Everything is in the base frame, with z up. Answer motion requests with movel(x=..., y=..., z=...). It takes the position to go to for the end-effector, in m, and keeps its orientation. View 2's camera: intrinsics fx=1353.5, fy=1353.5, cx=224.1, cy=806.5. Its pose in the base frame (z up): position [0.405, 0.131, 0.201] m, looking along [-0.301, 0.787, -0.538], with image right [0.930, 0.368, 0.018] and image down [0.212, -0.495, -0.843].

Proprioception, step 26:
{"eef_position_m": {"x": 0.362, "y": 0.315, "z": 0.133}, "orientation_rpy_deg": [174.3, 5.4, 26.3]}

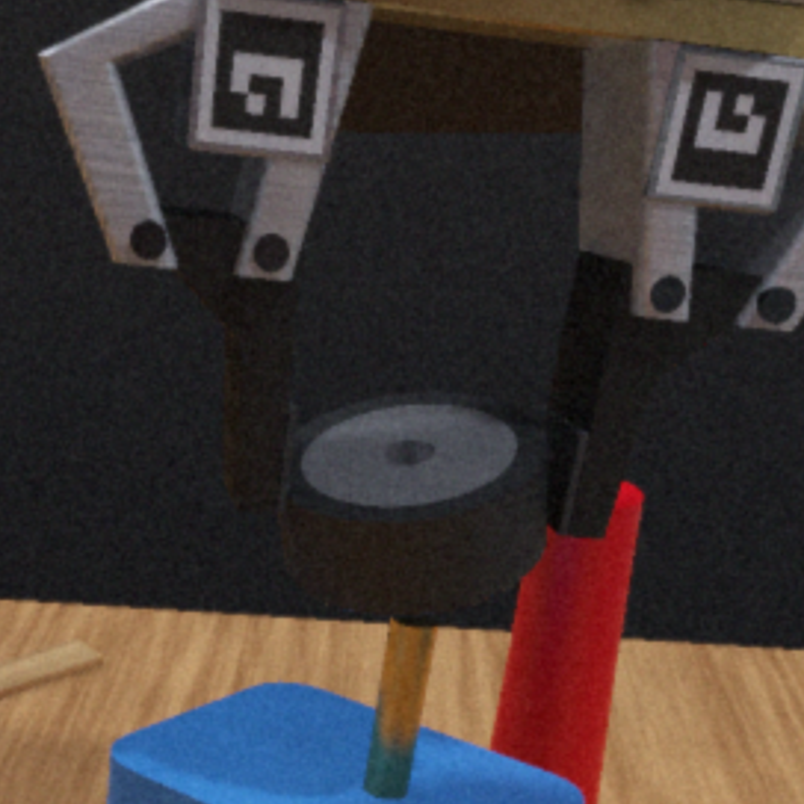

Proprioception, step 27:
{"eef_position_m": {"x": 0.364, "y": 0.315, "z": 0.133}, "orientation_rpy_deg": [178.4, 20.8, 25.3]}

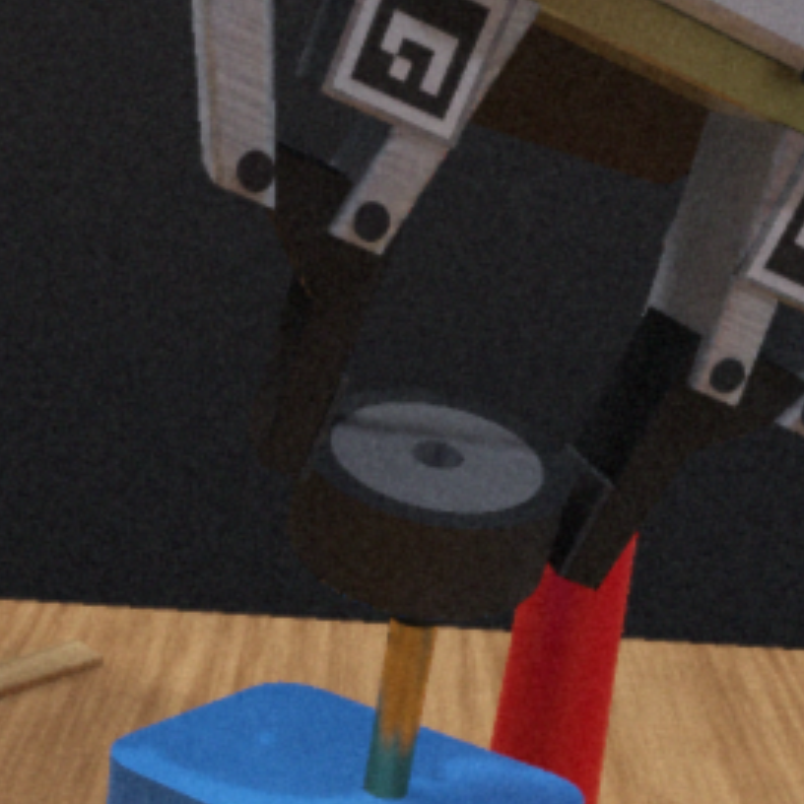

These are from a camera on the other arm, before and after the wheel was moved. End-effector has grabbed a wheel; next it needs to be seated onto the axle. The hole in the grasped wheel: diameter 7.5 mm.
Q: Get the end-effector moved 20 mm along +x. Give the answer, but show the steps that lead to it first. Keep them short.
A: Now at {"x": 0.364, "y": 0.315, "z": 0.133}
Move by {"x": 0.020, "y": 0.000, "z": 0.000}
x: 0.364 + 0.020 = 0.384
y: 0.315 + 0.000 = 0.315
z: 0.133 + 0.000 = 0.133
=> movel(x=0.384, y=0.315, z=0.133)
